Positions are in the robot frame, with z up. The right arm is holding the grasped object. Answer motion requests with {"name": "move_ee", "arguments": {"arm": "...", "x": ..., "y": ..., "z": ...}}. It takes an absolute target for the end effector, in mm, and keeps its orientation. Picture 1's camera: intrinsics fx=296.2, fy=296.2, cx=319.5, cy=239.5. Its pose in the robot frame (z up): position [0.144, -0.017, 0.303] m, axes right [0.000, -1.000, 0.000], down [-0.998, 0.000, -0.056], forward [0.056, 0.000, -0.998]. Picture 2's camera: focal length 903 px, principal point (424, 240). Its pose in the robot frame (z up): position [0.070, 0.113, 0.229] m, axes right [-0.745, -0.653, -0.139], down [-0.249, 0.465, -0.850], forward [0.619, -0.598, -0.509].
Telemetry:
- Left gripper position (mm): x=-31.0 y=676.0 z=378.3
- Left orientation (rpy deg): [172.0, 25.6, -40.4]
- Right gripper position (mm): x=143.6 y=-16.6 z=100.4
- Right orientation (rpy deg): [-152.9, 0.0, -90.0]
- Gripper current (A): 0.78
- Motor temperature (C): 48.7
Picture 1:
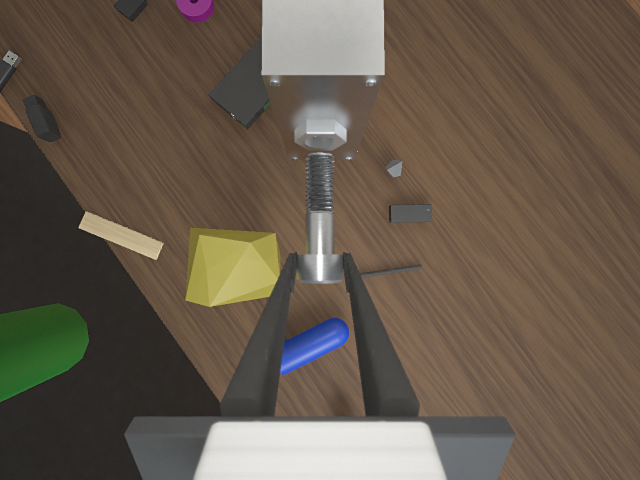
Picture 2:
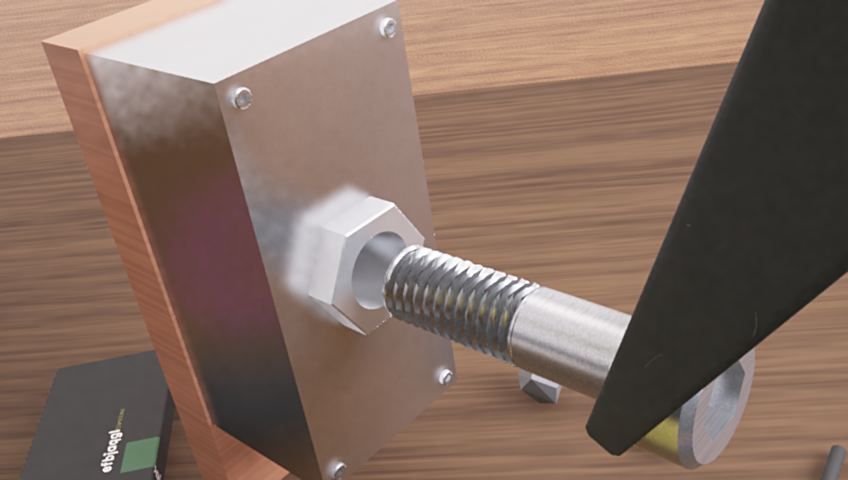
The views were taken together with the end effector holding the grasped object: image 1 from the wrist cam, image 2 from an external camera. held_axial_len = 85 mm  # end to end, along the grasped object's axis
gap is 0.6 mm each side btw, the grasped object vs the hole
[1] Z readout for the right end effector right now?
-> 100.4 mm
